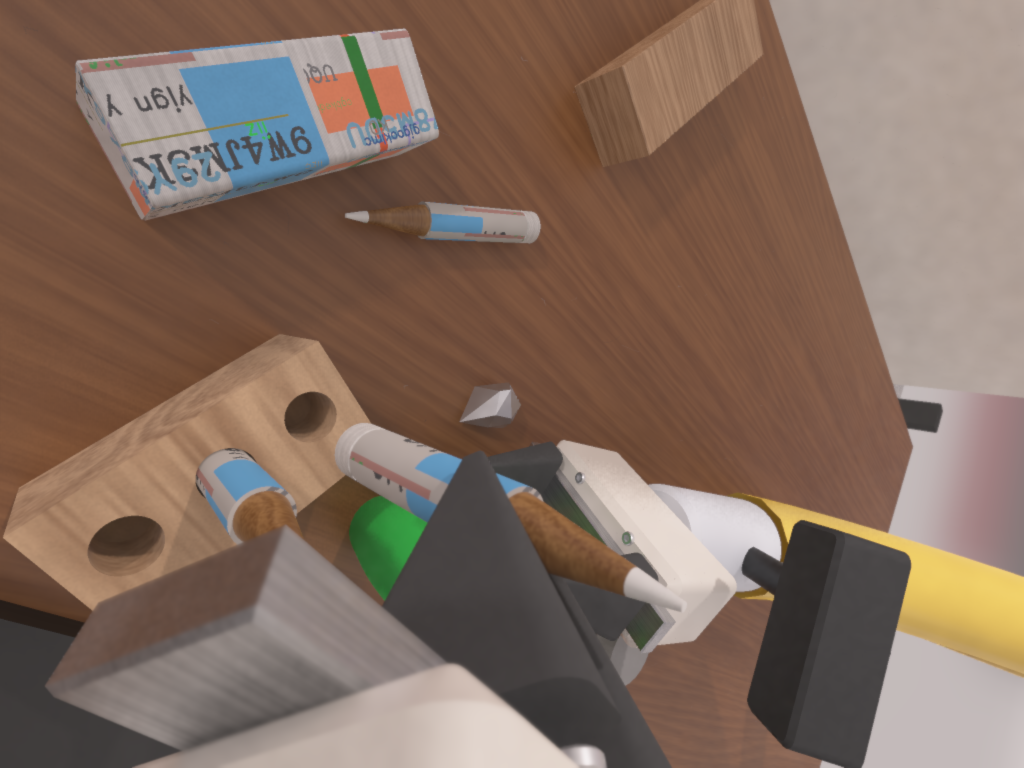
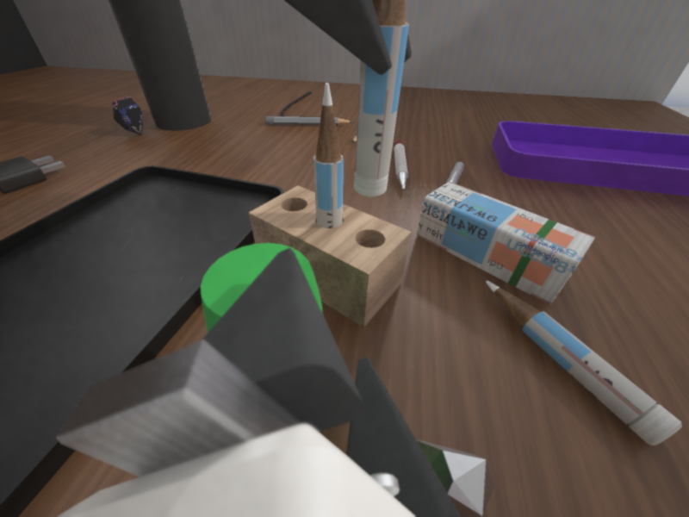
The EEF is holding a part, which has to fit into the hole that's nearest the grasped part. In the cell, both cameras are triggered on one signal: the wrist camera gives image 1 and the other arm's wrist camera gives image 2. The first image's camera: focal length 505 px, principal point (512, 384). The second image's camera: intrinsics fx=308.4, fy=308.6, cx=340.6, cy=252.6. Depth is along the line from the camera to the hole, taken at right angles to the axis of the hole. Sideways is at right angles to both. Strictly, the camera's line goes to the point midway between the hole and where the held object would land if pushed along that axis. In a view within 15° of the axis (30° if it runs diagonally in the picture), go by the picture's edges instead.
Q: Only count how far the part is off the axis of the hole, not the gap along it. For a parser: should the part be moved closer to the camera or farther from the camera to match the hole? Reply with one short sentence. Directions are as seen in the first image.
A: It should be moved closer to the camera.
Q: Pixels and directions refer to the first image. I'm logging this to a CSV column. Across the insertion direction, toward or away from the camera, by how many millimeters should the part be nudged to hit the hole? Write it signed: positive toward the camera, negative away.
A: 3.5
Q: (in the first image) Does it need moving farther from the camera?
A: No.
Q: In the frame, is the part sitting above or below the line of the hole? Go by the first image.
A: Below
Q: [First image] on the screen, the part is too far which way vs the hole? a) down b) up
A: a
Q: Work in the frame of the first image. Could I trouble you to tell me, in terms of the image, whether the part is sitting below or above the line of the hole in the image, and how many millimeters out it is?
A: Below, 1.6 mm
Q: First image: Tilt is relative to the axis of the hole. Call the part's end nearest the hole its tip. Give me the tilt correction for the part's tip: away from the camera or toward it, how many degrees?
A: Away from the camera, 3°
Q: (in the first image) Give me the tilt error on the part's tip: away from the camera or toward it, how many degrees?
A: Toward the camera, 3°
